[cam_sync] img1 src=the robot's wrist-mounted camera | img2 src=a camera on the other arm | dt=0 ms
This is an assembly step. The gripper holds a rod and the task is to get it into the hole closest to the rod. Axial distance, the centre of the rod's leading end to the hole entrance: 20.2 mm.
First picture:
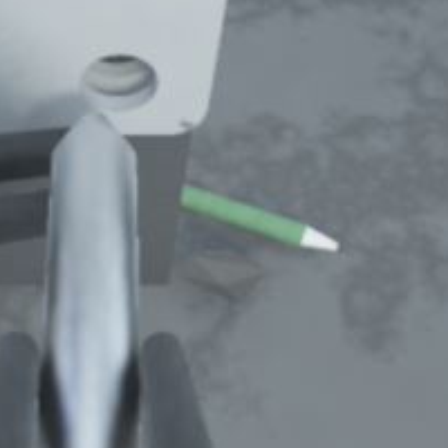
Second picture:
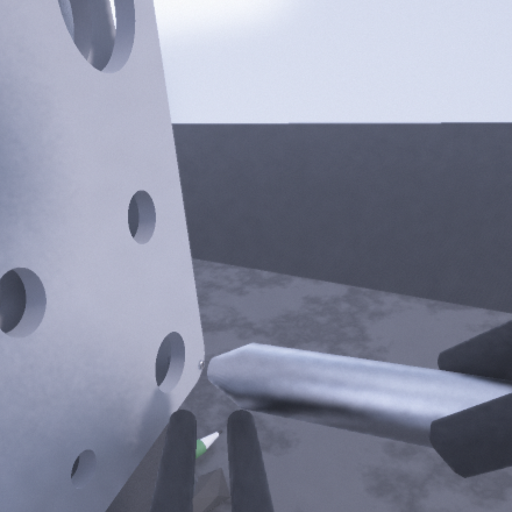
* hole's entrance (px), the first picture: [119, 84]
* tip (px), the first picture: [94, 123]
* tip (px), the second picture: [212, 369]
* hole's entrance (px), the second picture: [171, 362]
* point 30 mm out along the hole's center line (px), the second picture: [249, 375]
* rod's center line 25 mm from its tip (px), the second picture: [286, 382]
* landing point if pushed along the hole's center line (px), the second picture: [159, 360]
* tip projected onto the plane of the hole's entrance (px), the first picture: [94, 69]
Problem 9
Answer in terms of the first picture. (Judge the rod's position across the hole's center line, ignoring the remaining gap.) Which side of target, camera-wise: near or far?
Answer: Near.
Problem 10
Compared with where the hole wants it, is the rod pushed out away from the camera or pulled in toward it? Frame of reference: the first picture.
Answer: Pulled in
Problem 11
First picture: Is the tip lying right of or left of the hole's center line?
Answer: left
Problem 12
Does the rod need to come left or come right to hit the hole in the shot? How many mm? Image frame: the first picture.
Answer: Right, 6.8 mm
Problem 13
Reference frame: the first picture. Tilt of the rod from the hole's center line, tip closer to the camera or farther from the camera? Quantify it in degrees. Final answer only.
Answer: 0°
